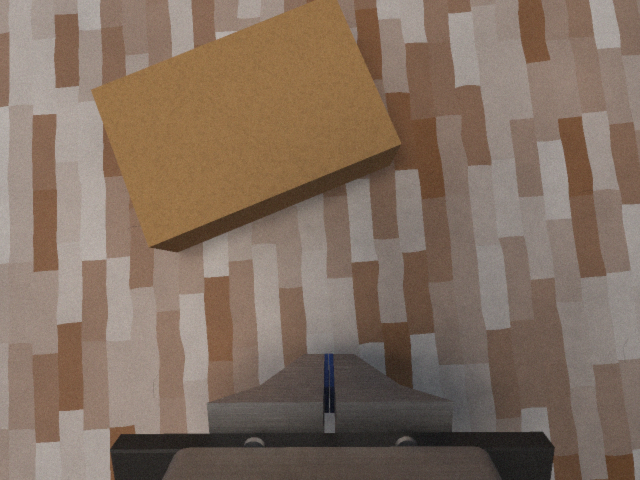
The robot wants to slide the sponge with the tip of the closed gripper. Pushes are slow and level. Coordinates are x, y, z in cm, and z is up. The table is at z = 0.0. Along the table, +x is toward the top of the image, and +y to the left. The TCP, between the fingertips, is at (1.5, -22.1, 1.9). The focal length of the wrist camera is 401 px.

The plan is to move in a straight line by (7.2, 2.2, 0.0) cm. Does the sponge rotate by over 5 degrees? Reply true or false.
false

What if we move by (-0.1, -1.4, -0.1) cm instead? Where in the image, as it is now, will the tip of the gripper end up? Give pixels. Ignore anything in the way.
(367, 366)

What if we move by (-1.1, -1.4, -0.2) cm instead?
(368, 396)

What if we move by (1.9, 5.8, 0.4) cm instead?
(161, 311)

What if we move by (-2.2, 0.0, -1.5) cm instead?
(328, 415)

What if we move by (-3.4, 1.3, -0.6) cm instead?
(292, 457)
